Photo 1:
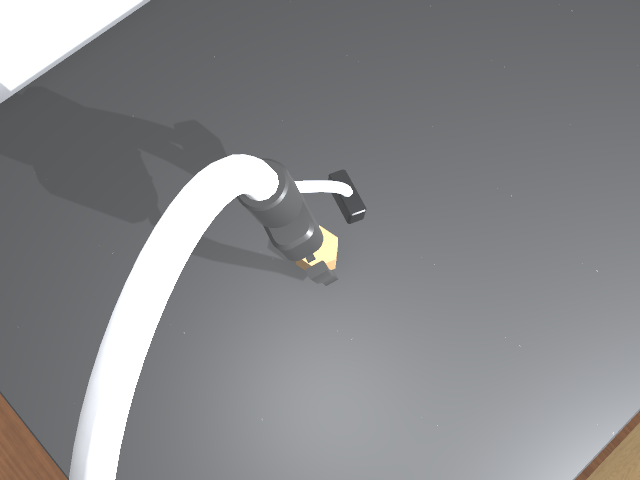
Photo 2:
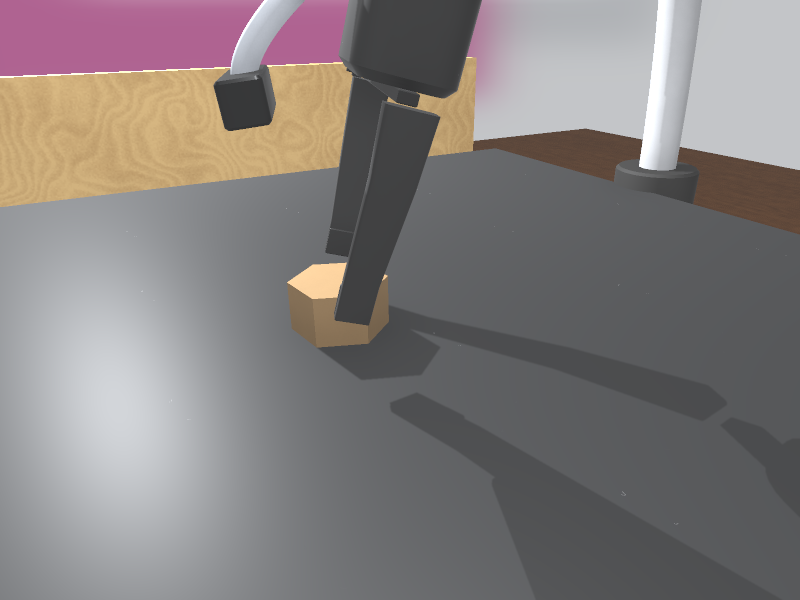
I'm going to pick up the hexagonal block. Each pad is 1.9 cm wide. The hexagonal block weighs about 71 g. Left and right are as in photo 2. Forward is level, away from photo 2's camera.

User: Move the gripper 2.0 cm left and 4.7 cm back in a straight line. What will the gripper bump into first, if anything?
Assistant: The hexagonal block
